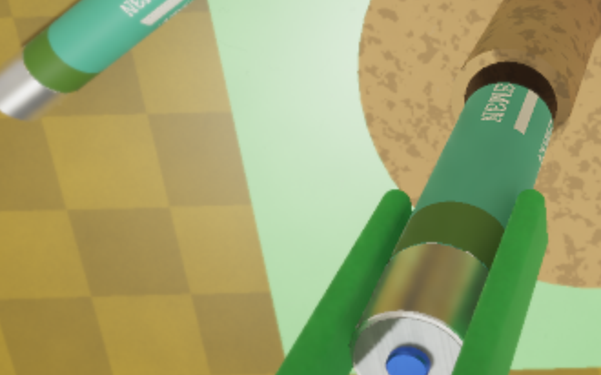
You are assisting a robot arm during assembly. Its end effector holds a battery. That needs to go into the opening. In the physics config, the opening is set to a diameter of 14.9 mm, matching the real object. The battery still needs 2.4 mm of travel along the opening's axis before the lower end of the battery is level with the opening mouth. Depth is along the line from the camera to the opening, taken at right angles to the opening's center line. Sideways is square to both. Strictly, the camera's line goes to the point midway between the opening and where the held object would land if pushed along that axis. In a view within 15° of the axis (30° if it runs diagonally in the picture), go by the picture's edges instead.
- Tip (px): x=508, y=120
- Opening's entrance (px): x=510, y=103
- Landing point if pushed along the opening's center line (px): x=511, y=113
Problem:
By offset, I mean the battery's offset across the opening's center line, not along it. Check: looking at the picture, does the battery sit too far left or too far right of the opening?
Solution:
Too far right
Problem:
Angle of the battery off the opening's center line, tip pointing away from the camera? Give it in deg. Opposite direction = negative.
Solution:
-6
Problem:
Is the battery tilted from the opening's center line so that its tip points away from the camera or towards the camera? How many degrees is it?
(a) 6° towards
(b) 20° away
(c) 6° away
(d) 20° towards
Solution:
a
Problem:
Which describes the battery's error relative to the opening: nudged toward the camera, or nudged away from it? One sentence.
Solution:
It's nudged away from the camera.
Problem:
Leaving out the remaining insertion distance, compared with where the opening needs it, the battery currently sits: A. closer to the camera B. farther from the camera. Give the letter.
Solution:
B
